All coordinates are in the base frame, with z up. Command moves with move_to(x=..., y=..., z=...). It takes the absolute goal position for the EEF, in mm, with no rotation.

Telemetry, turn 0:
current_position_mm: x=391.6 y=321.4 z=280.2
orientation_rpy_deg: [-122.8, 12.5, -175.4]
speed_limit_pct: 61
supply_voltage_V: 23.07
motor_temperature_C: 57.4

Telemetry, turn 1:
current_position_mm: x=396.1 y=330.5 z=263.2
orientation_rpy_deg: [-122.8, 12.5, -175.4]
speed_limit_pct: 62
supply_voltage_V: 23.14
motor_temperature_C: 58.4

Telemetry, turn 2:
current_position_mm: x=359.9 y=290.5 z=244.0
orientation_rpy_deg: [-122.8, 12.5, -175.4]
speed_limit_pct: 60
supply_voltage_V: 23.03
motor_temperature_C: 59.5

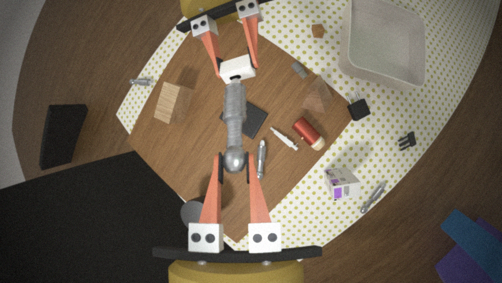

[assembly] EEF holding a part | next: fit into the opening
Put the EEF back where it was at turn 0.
move_to(x=391.6, y=321.4, z=280.2)
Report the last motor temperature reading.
59.5 C
